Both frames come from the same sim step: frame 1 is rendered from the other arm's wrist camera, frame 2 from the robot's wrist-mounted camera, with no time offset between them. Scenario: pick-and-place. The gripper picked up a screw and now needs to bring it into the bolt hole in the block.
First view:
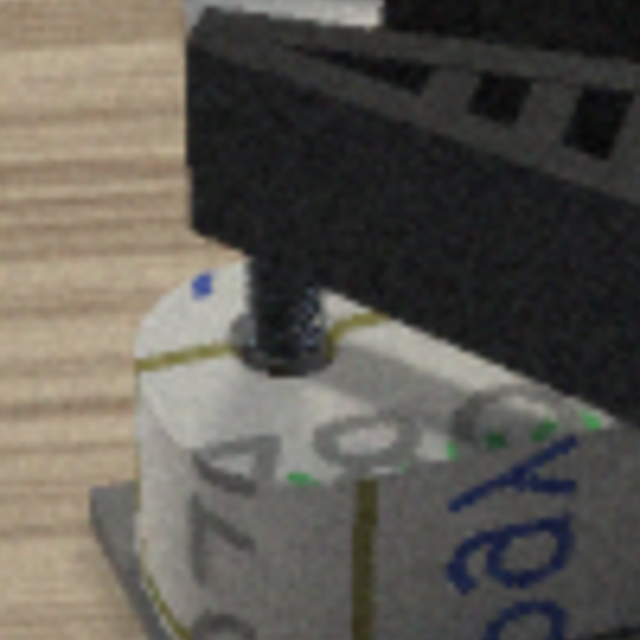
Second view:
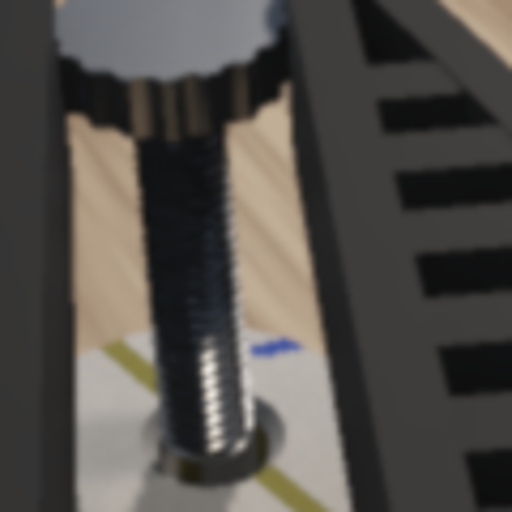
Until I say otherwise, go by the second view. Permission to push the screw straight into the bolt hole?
Yes. It's lined up and straight, so guide it straight in.
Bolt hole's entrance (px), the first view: (287, 339)
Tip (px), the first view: (283, 339)
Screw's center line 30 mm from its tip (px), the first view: (282, 6)
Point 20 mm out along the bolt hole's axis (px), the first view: (288, 122)
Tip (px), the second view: (206, 432)
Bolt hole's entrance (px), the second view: (212, 436)
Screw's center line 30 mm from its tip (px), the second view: (169, 18)
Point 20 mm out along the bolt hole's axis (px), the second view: (189, 167)
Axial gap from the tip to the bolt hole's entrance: 0 mm
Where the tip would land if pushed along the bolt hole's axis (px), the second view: (207, 434)
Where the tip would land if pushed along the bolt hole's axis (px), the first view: (283, 341)
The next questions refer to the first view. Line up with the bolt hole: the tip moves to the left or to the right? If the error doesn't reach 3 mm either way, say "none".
none
